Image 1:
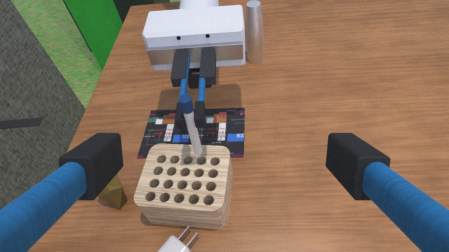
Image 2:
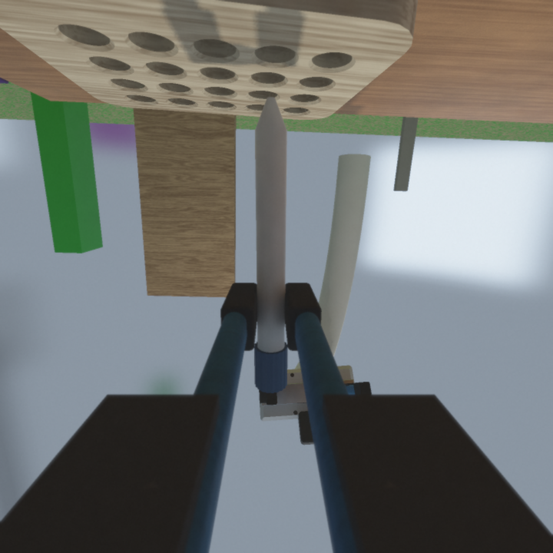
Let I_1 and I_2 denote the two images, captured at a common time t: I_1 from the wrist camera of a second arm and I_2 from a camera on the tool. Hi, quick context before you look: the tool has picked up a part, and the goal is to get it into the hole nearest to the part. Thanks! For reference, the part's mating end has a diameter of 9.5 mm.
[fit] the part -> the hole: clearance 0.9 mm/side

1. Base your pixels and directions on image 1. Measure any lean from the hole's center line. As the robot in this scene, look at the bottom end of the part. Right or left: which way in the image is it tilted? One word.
left
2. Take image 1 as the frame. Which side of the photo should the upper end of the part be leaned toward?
The left.
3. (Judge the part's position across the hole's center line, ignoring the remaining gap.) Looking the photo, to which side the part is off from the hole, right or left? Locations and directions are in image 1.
Left
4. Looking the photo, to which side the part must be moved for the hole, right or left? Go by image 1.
Right
